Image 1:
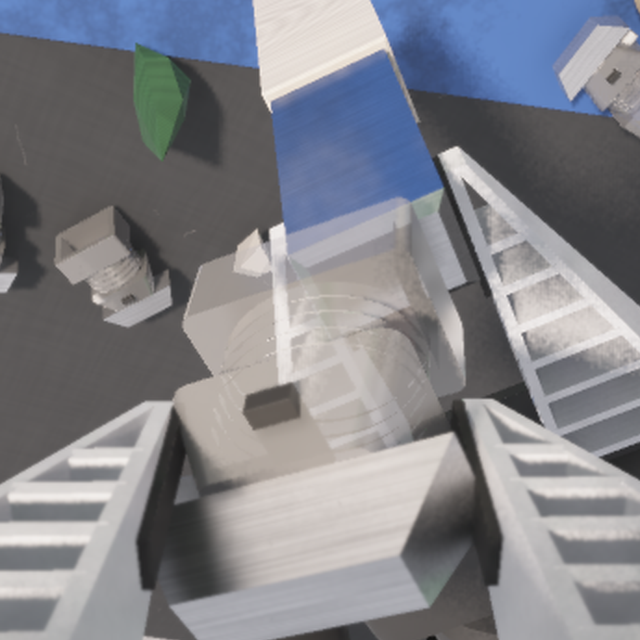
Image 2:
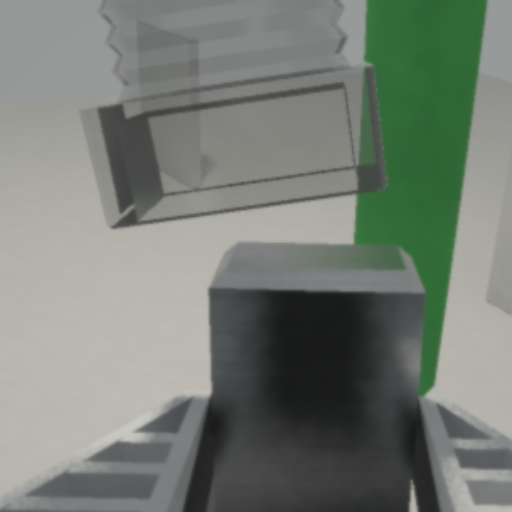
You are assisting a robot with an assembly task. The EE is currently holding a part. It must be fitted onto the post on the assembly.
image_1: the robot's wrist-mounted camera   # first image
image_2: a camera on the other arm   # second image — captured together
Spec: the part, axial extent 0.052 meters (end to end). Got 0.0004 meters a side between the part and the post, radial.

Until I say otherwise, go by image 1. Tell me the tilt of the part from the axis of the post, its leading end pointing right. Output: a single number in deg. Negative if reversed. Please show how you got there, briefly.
Leading end at (332, 299)
50 mm back along its center line: (299, 586)
If it were straight, that would be at (378, 566)
The difference has a component of 82.5 px left
At about 10.0 px/mm, that's 82.5 / 10.0 = 8.2 mm
Its back end leans asin(8.2 / 50) = 9° that way, so its leading end points right
So: 9
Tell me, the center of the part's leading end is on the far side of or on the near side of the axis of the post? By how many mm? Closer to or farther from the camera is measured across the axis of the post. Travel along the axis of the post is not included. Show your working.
Image 1: leading end at (332, 299), post at (387, 275)
Image 2: leading end at (253, 193), post at (317, 255)
Let g be the gap along the axis, d the offset away from image 1's camera, and s the offset to the right in image 1
s ≈ -8.6 mm
In image 1 it looks 1.1 mm out along the axis: 0.52 g + 0.85 d + 0.05 s = 1.1
In image 2 it looks 7.2 mm out along the axis: 0.97 g - 0.22 d - 0.05 s = 7.2
Solving: g = 6.5 mm, d = -2.2 mm
So: Near side, 2.2 mm
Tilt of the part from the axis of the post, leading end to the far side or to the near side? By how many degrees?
Near side, 2°
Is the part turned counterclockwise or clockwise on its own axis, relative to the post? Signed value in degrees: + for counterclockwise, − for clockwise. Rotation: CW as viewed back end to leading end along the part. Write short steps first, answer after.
Across its leading end, its midline runs from (233, 330) to (438, 265)
Matched to the post, that would run from (233, 330) to (437, 265)
So it's rolled about 0°
So: 0
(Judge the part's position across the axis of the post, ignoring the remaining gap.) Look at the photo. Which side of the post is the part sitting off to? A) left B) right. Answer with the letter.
A
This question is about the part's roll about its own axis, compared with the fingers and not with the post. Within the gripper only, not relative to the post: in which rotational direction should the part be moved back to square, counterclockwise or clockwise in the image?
Clockwise
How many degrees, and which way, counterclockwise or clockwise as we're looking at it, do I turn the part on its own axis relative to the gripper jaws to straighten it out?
23 degrees clockwise
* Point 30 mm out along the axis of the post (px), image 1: (421, 399)
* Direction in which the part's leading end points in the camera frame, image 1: [0.06, -0.65, 0.76]
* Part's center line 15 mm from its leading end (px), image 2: (230, 61)
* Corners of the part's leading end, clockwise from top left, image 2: (104, 231), (146, 195), (376, 162), (388, 190)
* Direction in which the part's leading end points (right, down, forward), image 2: [0.14, 0.91, 0.38]
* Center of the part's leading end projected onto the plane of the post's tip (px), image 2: (254, 246)
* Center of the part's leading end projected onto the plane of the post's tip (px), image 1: (328, 275)
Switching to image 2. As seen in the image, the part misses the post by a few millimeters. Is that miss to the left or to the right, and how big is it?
To the left, 7.8 mm
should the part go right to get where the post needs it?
yes
